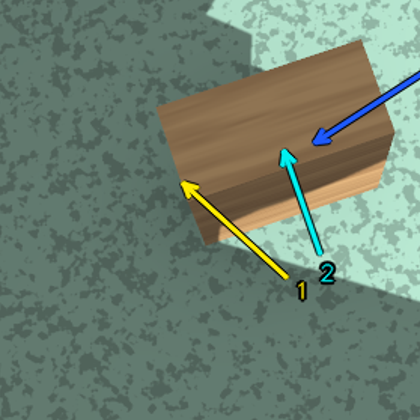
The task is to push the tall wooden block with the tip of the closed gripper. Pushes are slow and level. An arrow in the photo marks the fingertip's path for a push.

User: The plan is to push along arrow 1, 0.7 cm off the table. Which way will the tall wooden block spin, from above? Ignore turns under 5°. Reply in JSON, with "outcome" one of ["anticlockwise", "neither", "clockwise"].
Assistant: {"outcome": "clockwise"}
